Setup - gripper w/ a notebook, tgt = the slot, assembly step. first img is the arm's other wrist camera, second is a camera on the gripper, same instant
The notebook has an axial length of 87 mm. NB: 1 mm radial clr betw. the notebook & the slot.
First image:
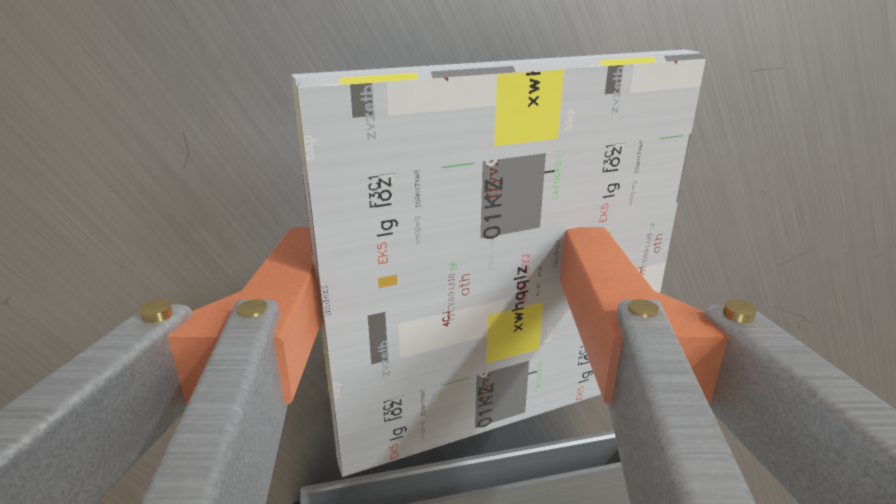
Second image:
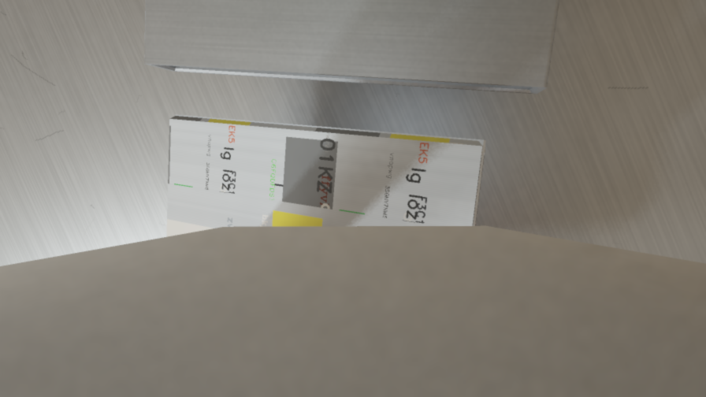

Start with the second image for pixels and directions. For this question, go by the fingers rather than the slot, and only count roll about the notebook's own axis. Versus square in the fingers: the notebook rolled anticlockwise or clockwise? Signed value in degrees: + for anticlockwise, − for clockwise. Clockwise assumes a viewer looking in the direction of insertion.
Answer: 23
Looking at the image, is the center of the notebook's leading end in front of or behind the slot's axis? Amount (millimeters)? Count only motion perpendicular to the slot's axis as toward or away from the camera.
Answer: behind, 7.7 mm
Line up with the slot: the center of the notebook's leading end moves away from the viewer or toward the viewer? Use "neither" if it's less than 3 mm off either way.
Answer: toward
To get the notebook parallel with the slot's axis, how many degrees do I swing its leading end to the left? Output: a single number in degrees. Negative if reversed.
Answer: 0
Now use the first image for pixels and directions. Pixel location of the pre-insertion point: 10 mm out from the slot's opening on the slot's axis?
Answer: (484, 443)
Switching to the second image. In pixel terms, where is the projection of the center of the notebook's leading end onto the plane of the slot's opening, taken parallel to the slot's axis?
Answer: (313, 80)
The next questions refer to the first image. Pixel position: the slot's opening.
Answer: (482, 473)
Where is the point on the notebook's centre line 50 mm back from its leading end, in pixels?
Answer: (512, 242)
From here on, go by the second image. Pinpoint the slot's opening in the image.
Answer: (332, 78)
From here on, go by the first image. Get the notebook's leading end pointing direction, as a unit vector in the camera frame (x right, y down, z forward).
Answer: [0.00, 0.89, 0.45]
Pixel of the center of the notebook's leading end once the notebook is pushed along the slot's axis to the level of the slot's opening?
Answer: (500, 450)
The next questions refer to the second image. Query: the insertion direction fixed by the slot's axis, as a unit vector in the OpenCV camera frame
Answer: [0.09, -0.99, -0.14]
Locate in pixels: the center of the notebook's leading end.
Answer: (309, 125)
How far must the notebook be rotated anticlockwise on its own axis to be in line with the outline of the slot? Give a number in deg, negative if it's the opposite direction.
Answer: -10
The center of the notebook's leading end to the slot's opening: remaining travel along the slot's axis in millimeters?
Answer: 11.0 mm
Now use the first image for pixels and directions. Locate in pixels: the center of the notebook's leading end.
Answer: (502, 419)
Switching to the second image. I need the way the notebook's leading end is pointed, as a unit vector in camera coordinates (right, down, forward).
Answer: [0.09, -0.99, -0.14]
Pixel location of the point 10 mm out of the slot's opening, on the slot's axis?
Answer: (329, 122)
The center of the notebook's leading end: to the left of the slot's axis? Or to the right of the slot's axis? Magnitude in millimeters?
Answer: left, 4.6 mm
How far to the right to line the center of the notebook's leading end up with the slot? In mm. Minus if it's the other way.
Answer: 4.6
